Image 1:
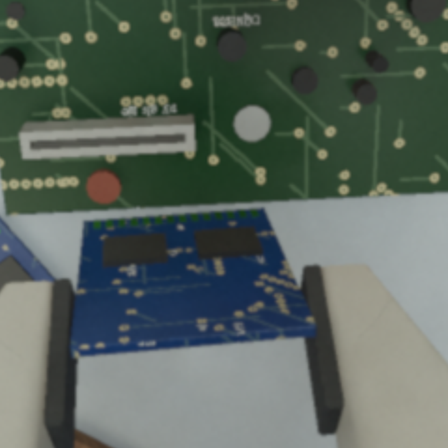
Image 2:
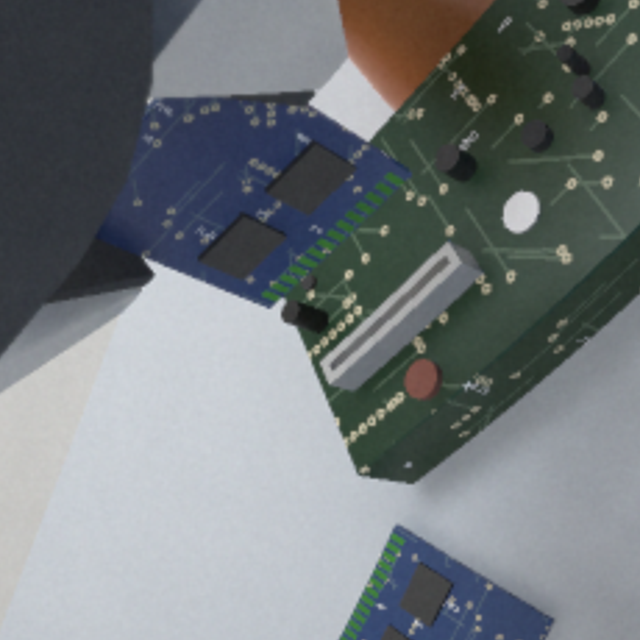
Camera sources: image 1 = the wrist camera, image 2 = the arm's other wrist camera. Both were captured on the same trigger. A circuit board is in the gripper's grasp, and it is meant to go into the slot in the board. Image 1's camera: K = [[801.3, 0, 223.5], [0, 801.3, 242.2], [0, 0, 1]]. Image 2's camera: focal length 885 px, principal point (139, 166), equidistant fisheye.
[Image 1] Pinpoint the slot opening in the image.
(108, 141)

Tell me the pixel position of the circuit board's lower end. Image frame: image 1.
(174, 217)

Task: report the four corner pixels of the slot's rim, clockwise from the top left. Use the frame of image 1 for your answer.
(29, 140), (185, 133), (186, 142), (30, 150)

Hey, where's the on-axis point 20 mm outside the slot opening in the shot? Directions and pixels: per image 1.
(100, 176)

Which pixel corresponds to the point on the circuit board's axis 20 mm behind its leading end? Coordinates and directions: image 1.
(183, 270)

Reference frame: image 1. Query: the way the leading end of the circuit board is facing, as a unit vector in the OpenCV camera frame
[-0.12, -0.41, 0.90]

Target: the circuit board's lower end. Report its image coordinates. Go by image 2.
(337, 241)

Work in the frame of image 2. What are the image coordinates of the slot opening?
(387, 315)

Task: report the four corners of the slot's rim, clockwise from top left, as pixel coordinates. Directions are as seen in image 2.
(328, 363), (445, 254), (450, 262), (332, 372)

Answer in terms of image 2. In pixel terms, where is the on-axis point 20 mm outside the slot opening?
(311, 287)

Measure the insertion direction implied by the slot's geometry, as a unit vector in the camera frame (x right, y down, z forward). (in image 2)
[0.80, 0.34, 0.50]

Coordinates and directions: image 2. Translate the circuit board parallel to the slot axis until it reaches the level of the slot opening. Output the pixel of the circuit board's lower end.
(449, 289)

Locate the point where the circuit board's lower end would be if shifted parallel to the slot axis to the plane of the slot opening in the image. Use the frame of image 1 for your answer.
(173, 162)

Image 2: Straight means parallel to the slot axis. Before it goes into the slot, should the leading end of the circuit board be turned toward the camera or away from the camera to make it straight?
toward

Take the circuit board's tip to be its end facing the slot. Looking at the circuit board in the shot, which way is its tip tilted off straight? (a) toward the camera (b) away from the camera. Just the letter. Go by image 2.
b

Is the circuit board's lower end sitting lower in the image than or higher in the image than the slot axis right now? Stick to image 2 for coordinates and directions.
Higher

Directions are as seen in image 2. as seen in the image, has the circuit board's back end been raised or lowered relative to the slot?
it's been raised.

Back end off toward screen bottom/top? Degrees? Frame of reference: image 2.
Toward screen top, 3°

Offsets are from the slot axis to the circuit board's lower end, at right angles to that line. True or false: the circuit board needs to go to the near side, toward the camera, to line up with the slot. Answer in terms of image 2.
False

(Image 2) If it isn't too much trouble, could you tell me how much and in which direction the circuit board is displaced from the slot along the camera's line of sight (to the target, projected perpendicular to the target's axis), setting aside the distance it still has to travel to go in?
10.9 mm toward the camera

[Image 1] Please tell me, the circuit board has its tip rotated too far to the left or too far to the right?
Too far to the left.

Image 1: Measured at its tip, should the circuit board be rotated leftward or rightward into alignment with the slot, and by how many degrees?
Rightward, 3°
